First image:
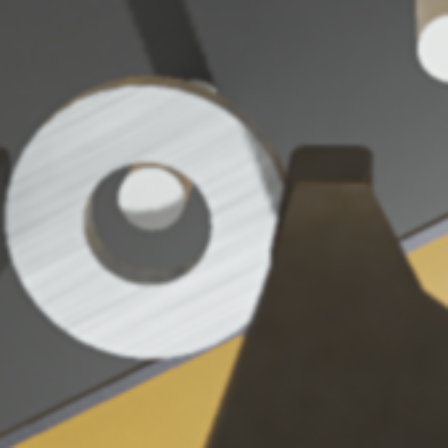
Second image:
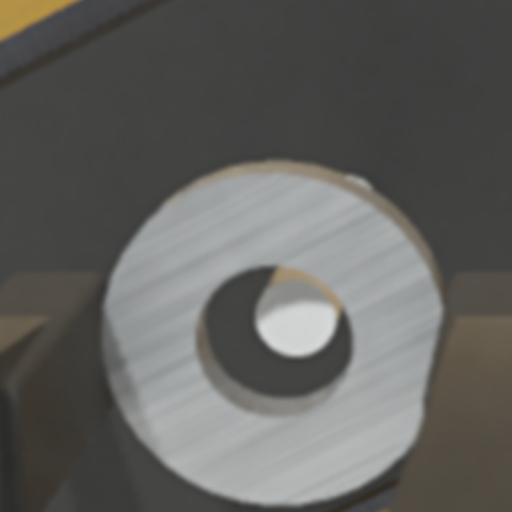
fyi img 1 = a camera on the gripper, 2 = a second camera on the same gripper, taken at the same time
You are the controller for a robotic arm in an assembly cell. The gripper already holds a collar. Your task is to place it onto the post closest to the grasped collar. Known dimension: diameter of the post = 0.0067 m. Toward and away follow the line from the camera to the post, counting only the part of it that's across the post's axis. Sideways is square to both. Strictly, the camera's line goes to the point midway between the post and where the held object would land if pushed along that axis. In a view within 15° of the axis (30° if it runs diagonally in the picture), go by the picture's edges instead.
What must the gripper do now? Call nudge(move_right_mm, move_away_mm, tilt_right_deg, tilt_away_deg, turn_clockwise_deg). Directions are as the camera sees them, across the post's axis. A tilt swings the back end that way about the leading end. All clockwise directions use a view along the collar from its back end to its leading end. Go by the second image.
nudge(0.7, -0.1, 0, 0, 0)
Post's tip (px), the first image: [151, 199]
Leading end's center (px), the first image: [154, 210]
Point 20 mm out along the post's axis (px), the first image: [123, 259]
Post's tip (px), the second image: [295, 317]
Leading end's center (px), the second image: [282, 325]
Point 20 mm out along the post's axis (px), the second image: [261, 388]
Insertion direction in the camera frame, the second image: [0.00, -0.24, 0.97]
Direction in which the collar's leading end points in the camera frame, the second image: [0.00, -0.24, 0.97]
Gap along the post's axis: 3.3 mm
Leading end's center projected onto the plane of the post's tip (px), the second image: [287, 314]
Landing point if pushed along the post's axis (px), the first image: [158, 201]
